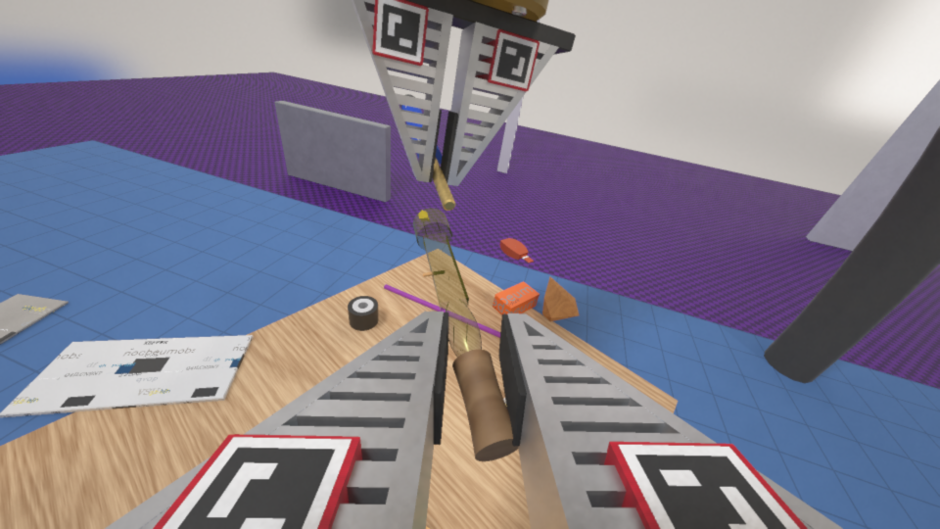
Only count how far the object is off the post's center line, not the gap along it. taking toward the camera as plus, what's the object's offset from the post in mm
-2.5 mm

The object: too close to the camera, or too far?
Too far

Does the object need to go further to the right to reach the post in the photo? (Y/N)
Y

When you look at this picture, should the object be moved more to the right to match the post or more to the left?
right

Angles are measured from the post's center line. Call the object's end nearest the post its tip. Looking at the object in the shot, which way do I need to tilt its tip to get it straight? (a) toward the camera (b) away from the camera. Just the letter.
a

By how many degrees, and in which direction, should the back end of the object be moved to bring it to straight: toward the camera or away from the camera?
2°, away from the camera
